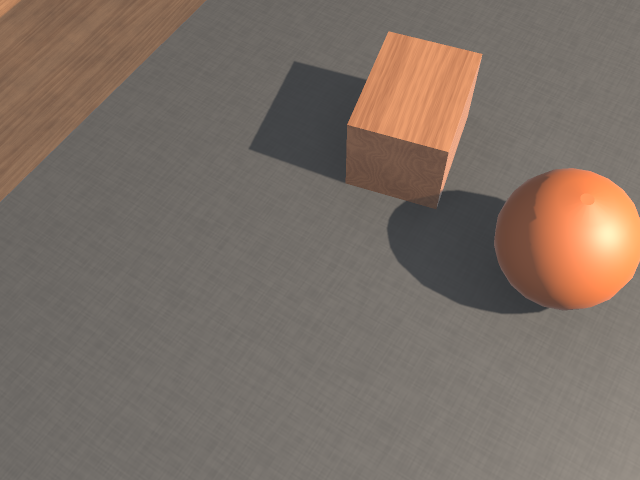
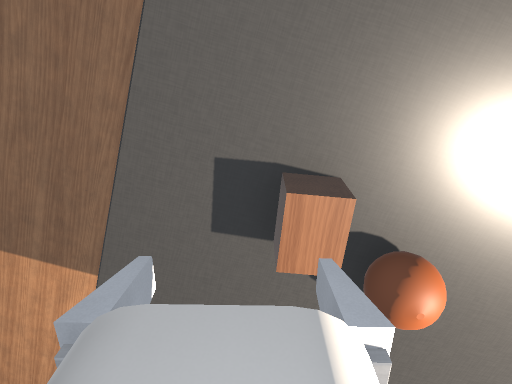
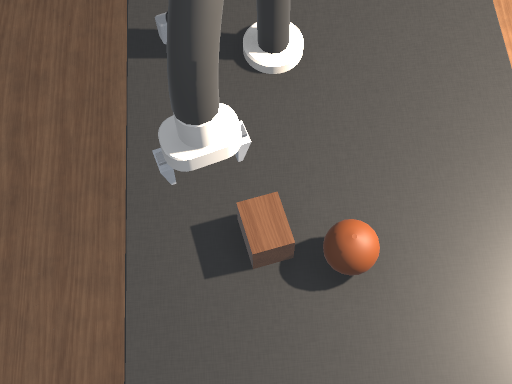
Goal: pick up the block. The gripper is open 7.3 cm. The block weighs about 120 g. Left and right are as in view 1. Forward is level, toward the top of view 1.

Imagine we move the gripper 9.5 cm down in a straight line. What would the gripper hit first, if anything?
Nothing
